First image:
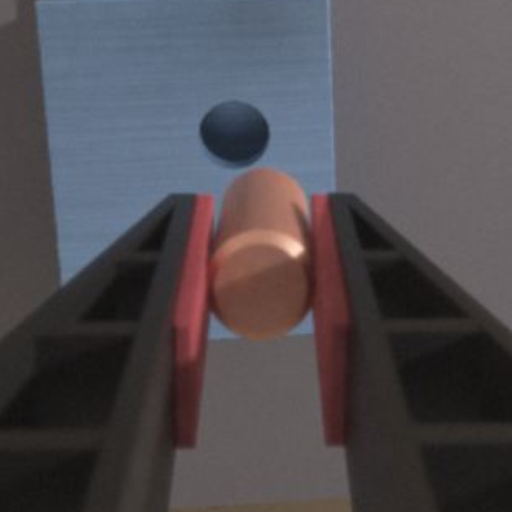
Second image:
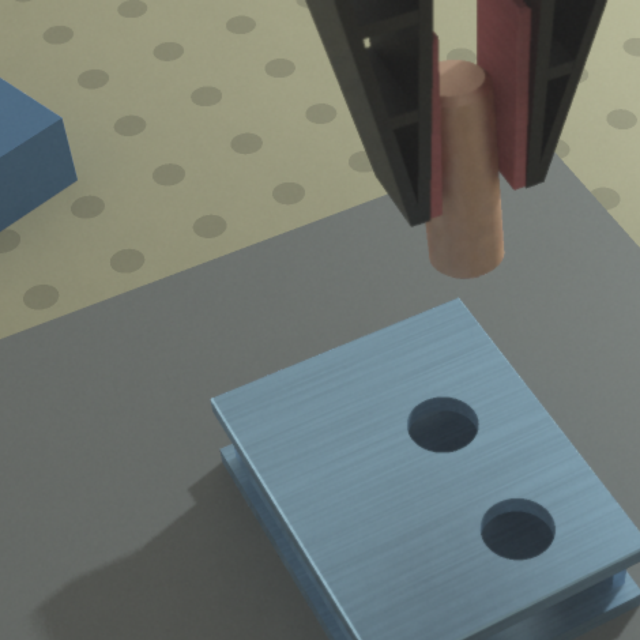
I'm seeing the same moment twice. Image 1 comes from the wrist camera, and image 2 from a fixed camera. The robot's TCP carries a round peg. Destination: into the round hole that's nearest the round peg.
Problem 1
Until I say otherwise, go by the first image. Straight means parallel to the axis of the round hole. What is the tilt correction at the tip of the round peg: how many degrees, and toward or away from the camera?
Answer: 8° toward the camera
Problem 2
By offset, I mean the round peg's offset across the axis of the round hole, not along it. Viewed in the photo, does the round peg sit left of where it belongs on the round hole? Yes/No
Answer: No
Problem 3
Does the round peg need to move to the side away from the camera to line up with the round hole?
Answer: Yes
